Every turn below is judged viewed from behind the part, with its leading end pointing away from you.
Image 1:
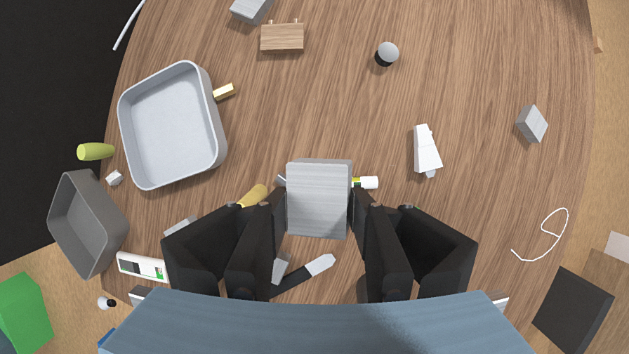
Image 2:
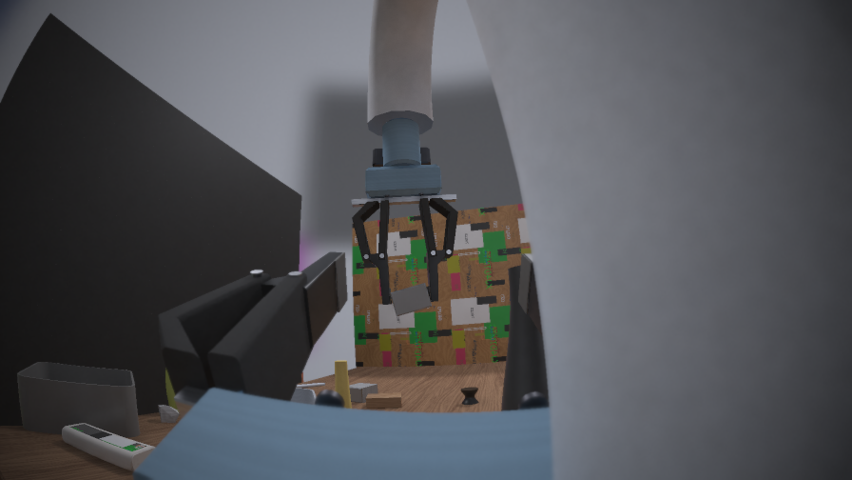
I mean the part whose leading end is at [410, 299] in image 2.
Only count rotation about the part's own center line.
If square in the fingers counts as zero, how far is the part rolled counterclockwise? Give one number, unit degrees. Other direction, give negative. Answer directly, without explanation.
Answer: -12

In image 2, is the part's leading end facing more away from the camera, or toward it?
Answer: Toward
